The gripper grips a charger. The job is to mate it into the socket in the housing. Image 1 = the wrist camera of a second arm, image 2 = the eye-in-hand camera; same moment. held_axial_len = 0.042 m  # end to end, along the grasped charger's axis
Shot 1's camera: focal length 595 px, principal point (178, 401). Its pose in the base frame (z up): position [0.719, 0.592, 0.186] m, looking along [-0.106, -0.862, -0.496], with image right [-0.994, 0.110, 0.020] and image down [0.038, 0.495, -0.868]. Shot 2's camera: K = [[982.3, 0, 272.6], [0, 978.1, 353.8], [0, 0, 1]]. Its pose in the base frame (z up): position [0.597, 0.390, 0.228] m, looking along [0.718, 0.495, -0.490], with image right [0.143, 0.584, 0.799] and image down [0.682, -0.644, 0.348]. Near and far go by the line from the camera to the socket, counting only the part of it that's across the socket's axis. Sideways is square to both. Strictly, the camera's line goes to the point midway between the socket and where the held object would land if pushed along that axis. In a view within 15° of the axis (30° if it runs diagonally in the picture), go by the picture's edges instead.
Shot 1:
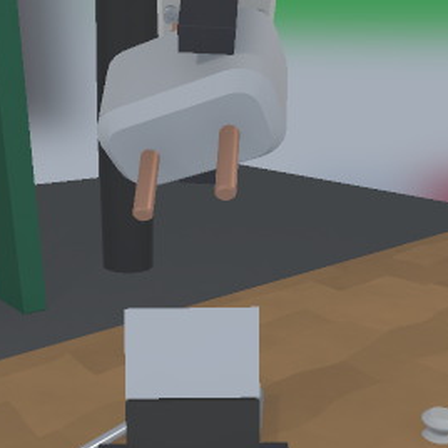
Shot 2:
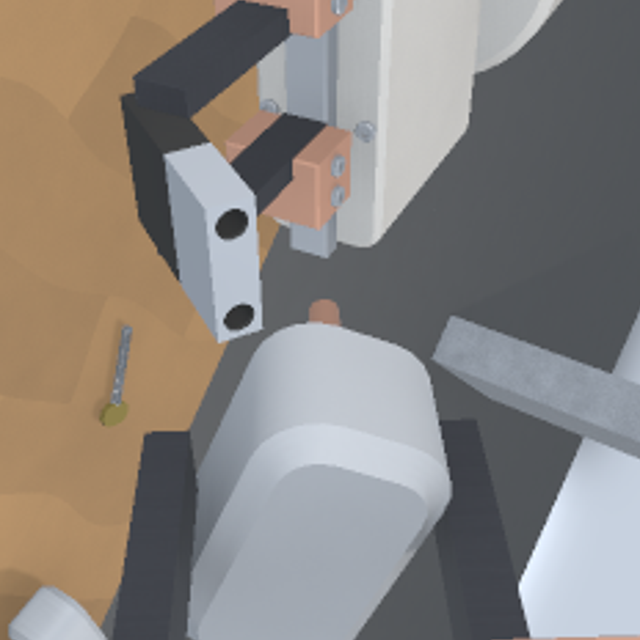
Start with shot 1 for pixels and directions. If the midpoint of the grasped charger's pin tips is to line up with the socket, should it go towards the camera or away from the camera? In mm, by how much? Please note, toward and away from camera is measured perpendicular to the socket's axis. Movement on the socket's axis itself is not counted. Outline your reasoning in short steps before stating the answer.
Shot 1: tip at (182, 205), socket at (191, 310)
Shot 2: tip at (298, 358), socket at (235, 273)
Let g be the gap along the axis, d the offset away from shot 1's camera, and s the offset to the right in shot 1
s ≈ -1.6 mm
In shot 1 it looks 21.7 mm out along the axis: 0.99 g - 0.13 d = 21.7
In shot 2 it looks 0.1 mm across the axis (right is positive): -0.91 d + 0.41 s = 0.1
Solving: g = 21.8 mm, d = -0.8 mm
Answer: 0.8 mm away

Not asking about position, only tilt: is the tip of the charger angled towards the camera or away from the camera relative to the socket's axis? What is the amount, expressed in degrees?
25° towards

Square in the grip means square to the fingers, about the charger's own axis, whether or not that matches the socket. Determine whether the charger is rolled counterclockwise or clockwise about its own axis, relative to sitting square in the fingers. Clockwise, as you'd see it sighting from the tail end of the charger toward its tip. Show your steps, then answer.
Across its tip, its midline runs from (133, 217) to (235, 192)
Square in the fingers, that would run from (127, 202) to (238, 208)
So it's rolled about 24° clockwise
Answer: Clockwise

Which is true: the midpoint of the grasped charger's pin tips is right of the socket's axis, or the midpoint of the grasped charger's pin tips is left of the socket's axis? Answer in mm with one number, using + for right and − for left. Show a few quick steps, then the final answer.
Tip at (182, 205), socket at (191, 310)
Gap along the axis ≈ 21.8 mm
Pushed straight in, it lands at (183, 310)
Its miss has a component of 7.8 px left
Scale that way ≈ 4.77 px/mm
Offset = 7.8 / 4.77 = 1.6 mm
Answer: -1.6

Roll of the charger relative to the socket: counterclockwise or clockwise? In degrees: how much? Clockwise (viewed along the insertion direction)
24° clockwise
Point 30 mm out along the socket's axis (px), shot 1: (190, 167)
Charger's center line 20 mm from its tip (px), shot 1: (189, 134)
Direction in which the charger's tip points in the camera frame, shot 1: [-0.08, 0.92, -0.40]
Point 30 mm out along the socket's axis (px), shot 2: (318, 386)
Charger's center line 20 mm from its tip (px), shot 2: (301, 450)
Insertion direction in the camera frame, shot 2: [-0.42, -0.60, 0.69]
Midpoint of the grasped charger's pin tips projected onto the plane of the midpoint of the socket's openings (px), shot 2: (241, 279)

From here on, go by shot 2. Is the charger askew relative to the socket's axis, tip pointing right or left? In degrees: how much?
20° right
